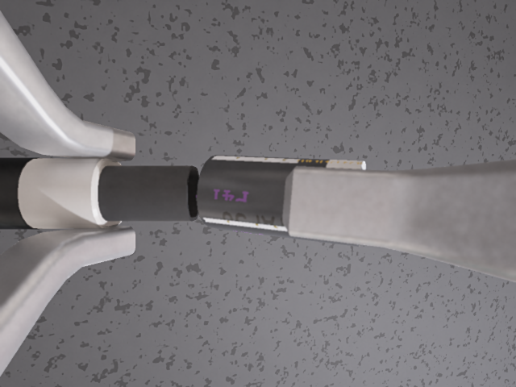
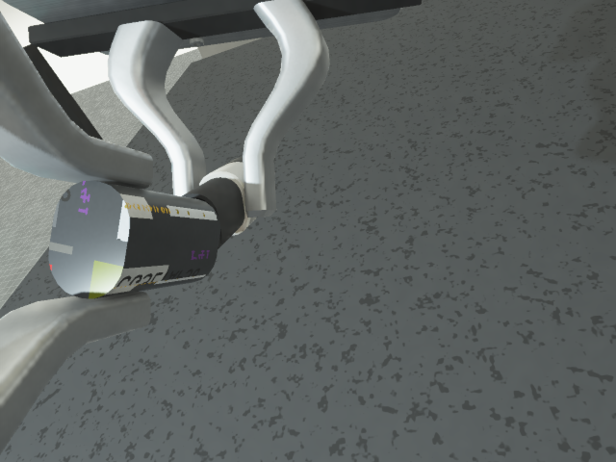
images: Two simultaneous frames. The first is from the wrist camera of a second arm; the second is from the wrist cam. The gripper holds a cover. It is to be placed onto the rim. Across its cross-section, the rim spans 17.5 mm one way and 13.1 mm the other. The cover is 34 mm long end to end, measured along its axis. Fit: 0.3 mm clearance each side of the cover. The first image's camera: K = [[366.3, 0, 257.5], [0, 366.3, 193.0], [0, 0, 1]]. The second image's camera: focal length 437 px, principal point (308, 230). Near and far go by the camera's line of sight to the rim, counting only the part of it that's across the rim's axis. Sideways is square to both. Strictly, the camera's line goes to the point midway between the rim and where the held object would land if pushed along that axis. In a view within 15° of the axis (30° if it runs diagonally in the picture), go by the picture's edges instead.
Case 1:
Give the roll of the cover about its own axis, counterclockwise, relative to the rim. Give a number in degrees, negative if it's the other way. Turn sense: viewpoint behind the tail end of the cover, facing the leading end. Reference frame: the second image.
-11

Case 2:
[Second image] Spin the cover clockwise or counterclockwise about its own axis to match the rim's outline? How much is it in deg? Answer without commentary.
Counterclockwise, 11 degrees

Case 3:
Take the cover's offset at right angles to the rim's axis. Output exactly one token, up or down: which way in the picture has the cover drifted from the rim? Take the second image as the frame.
down

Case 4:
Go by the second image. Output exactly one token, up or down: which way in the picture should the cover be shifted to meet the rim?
up

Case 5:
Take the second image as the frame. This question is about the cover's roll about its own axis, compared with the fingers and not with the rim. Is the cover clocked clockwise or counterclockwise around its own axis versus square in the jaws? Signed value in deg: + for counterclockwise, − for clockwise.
-9

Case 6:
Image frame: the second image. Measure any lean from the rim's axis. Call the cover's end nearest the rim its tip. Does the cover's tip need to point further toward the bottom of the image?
No

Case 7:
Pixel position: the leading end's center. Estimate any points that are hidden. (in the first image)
(219, 193)

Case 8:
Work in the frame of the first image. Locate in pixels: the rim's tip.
(194, 193)

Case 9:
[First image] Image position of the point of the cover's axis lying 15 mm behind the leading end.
(276, 198)

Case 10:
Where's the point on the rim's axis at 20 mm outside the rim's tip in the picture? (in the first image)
(276, 193)

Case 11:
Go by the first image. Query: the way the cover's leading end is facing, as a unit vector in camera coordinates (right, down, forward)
[-0.93, -0.07, 0.37]

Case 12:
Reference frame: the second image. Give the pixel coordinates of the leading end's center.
(189, 240)

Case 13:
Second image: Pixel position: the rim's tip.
(197, 225)

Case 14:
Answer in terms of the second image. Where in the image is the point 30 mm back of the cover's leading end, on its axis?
(105, 239)

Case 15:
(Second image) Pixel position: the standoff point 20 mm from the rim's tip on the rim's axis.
(160, 253)

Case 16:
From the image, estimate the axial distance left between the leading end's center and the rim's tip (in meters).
0.0058 m

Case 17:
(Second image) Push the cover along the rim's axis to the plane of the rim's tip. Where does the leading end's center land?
(198, 232)

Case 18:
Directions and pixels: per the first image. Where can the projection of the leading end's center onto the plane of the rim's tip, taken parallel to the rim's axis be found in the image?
(195, 193)
